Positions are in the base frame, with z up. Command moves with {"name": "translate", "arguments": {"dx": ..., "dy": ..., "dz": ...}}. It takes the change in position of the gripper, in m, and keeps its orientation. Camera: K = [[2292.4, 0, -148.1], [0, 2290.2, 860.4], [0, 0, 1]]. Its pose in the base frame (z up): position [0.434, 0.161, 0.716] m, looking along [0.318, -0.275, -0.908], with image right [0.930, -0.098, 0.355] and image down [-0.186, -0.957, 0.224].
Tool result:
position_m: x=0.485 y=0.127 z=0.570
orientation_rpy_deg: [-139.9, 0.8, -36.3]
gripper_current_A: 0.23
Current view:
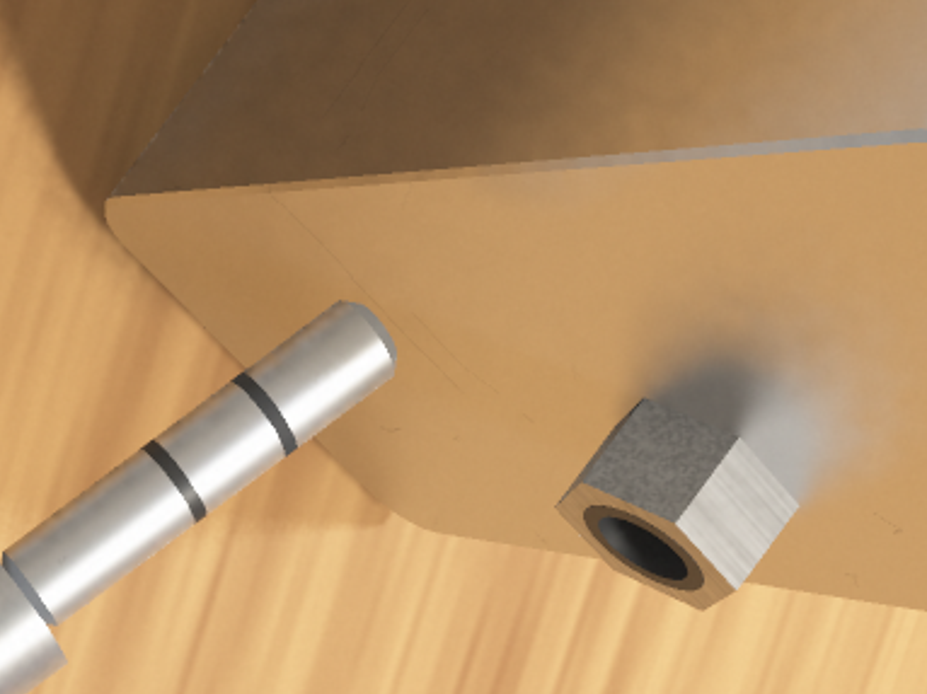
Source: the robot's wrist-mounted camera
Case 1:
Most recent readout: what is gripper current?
0.23 A
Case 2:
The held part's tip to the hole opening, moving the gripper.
{"name": "translate", "arguments": {"dx": 0.017, "dy": -0.017, "dz": 0.006}}
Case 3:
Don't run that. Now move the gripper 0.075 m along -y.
{"name": "translate", "arguments": {"dx": 0.000, "dy": -0.075, "dz": 0.000}}
